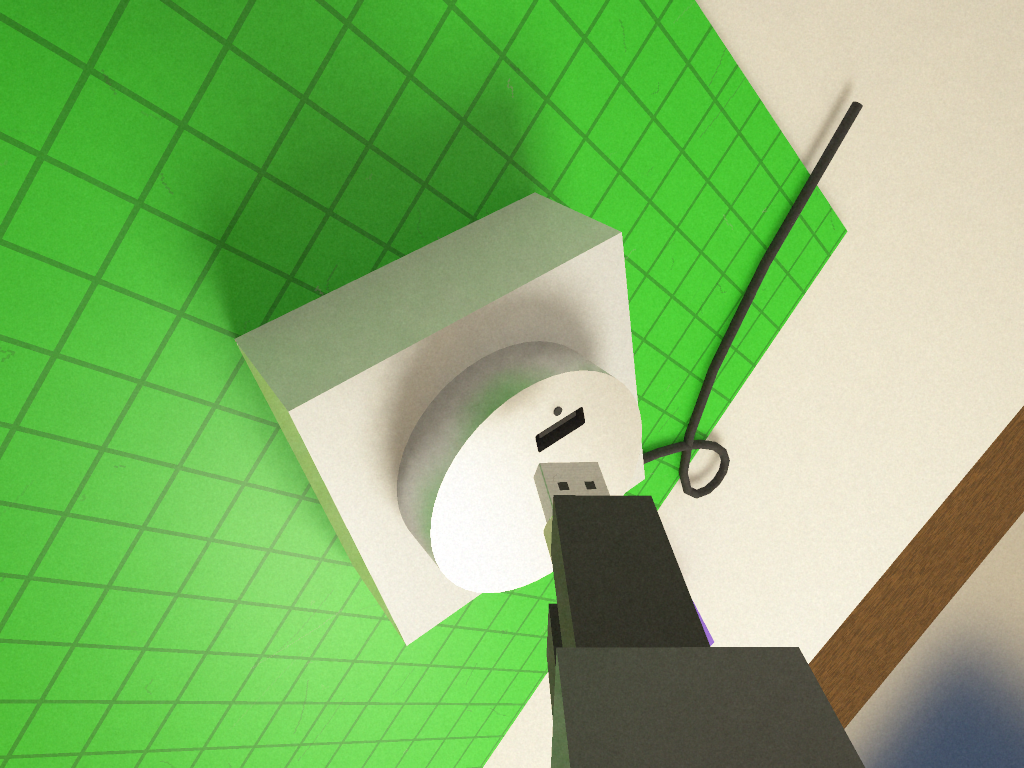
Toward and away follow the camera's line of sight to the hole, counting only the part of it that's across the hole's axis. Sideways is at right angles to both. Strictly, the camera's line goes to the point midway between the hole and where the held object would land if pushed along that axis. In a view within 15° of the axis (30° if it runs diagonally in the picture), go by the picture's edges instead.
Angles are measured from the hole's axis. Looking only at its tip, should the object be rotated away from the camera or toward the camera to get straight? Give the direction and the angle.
Toward the camera, 3°
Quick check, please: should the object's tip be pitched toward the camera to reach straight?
Yes
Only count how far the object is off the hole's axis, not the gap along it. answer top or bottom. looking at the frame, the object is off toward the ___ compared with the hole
bottom
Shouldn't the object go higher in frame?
Yes
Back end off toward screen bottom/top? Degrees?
Toward screen bottom, 25°
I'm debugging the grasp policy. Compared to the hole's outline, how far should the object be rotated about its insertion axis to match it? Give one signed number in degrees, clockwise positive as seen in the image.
-20°
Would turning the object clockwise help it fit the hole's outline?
No.
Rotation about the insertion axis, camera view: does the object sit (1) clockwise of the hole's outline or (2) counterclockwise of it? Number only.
1
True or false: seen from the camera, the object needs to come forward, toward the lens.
False
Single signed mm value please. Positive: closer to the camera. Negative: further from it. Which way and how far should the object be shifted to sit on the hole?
-6
